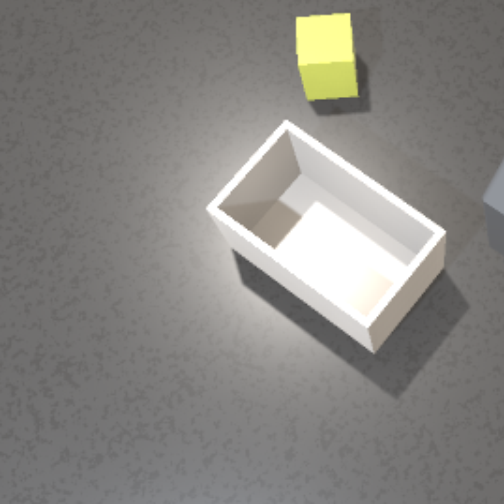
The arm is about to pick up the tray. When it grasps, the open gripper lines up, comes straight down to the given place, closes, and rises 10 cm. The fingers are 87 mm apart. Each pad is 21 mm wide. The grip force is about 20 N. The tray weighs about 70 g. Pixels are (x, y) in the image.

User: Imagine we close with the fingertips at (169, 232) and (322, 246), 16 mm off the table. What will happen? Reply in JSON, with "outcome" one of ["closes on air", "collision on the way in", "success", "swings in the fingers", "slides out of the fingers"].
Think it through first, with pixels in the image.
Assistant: Way in: clear.
The fingers overlap it by 31 mm from their tips.
Width at the pads: 25 mm
Once gripped, the pads press on it about 20° from head-on.
Weight: about 70 g
Center of mass: (332, 243), 53 mm horizontally from the middle of where it's gripped
The pads can hold that.
Answer: {"outcome": "success"}
